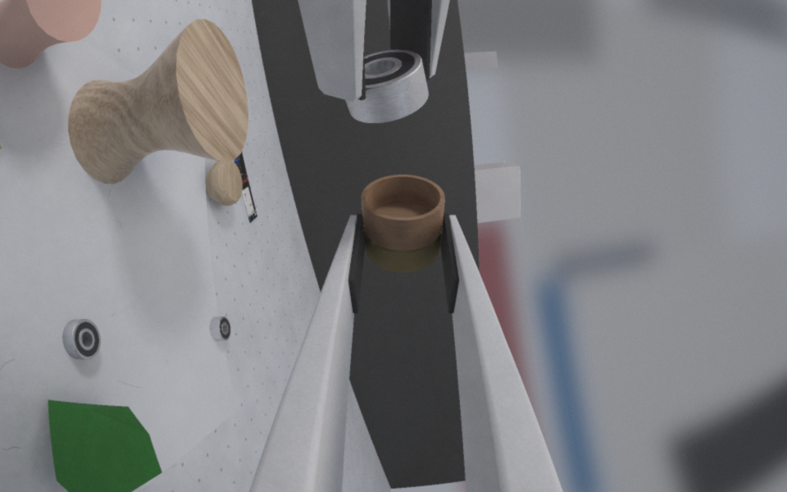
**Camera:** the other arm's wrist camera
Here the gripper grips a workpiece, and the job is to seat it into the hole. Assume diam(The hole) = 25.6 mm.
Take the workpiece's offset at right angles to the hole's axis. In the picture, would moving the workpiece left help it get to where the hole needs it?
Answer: No
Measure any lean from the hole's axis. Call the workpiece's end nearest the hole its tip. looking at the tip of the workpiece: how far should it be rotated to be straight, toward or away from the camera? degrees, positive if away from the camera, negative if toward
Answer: -12°
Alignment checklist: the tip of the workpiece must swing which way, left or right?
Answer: left
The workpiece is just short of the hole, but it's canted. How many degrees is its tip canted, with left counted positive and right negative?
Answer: -12°
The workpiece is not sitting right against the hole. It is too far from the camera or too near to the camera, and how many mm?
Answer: Too far from the camera, by 4 mm.
